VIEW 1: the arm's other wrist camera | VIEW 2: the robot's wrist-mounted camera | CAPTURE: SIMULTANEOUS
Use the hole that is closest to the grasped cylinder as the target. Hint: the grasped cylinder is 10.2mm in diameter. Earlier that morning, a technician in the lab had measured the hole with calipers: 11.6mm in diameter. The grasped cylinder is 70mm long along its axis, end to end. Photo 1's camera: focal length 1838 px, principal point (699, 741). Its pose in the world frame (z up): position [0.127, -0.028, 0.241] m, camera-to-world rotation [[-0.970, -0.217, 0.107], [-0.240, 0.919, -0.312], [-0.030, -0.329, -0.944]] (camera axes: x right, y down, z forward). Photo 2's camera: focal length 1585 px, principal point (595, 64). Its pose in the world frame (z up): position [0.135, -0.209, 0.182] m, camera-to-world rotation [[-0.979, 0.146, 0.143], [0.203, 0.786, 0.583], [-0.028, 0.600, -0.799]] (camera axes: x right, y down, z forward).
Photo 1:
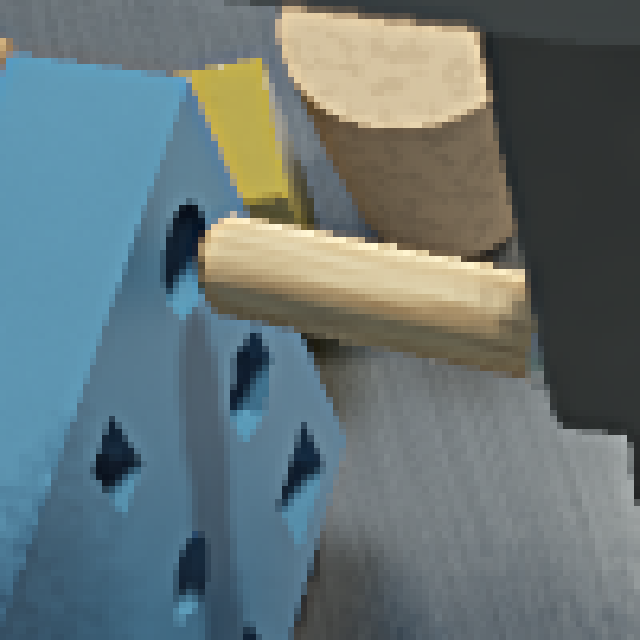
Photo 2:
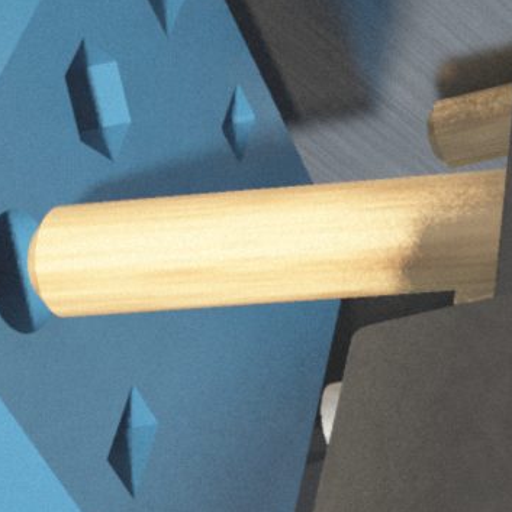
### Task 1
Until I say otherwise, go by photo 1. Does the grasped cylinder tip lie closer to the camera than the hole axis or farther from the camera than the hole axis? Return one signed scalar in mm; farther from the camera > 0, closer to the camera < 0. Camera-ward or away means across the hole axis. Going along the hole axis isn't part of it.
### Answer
0.4

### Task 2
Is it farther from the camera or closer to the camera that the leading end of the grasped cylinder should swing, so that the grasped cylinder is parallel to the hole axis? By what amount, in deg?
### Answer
Closer, 5°

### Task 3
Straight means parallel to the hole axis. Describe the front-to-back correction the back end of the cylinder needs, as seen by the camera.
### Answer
Leaning away from the camera
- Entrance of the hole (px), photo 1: (186, 259)
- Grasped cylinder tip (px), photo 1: (212, 262)
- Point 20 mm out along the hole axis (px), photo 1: (373, 287)
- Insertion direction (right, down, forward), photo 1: [-0.98, -0.17, 0.09]
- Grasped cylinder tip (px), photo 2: (47, 262)
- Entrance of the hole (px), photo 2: (21, 271)
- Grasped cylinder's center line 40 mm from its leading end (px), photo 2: (471, 230)
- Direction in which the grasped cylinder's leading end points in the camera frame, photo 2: [-0.98, 0.09, 0.16]
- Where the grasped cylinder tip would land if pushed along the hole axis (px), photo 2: (21, 267)
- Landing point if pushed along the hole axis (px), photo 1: (188, 259)

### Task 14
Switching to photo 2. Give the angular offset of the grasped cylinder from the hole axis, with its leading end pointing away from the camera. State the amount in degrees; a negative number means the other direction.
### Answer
-1
